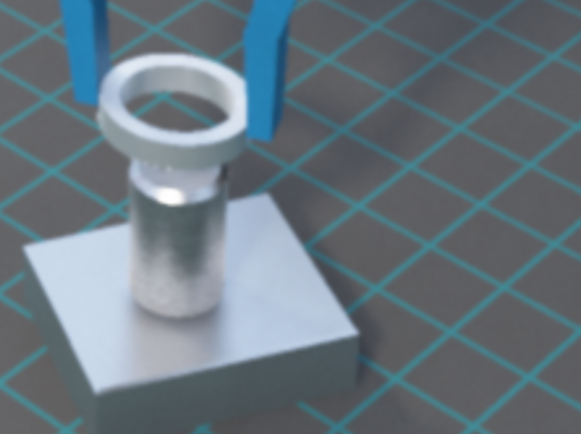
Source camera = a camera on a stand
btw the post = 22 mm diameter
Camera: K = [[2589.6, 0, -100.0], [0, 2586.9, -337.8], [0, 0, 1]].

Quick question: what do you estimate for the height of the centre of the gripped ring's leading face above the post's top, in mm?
12.9

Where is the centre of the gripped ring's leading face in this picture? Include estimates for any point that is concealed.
(175, 124)

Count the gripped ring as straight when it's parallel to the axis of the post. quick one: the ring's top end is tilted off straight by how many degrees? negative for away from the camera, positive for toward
-3°

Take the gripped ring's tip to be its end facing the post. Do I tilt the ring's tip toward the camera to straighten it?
No.

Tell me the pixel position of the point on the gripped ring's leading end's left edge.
(98, 117)

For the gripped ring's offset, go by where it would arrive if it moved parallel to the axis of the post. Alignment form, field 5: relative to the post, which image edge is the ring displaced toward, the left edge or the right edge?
Left edge

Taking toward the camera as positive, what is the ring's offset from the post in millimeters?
1.9 mm

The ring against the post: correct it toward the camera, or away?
away

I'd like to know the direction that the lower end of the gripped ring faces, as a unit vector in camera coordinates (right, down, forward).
[-0.03, 0.90, 0.43]

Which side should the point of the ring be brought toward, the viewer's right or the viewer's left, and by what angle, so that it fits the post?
The viewer's right, 3°

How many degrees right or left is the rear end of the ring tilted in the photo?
3° right.

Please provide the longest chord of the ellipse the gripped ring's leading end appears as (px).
155

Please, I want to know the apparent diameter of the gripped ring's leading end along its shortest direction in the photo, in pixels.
89

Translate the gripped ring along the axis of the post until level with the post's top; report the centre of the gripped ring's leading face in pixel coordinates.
(174, 170)

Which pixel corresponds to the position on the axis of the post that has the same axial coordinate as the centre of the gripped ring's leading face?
(180, 119)
